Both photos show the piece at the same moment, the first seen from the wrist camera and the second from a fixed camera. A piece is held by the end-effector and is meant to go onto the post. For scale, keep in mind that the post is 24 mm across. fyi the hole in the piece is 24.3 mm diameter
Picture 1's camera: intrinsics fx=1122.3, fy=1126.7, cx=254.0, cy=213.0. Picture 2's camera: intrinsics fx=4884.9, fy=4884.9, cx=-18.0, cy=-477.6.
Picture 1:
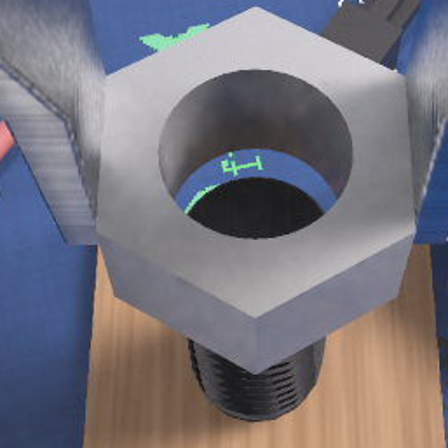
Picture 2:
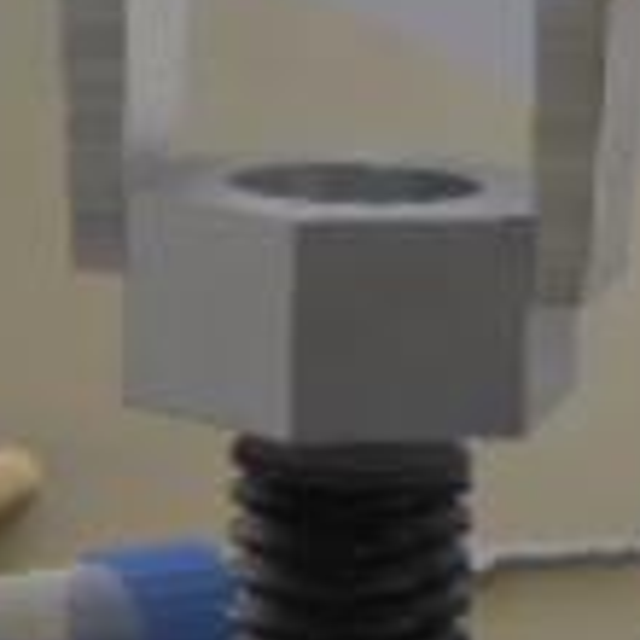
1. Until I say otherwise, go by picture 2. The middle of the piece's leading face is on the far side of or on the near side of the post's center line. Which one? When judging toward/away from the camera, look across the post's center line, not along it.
Near side
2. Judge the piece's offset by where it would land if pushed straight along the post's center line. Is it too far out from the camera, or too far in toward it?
Too far in toward the camera, 1.0 mm.
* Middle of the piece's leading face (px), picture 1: (255, 224)
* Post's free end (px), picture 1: (256, 244)
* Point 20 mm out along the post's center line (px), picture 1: (256, 177)
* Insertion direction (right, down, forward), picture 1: [0.00, 0.45, 0.89]
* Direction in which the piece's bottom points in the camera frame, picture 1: [0.00, 0.45, 0.89]
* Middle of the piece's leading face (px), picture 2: (350, 398)
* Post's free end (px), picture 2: (350, 446)
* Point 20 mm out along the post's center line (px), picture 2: (355, 235)
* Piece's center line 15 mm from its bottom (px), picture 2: (353, 240)
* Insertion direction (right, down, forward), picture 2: [-0.02, 1.00, 0.03]
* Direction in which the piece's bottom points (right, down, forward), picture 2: [-0.02, 1.00, 0.03]
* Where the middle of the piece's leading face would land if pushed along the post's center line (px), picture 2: (349, 448)
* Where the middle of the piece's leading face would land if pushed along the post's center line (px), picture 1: (255, 238)
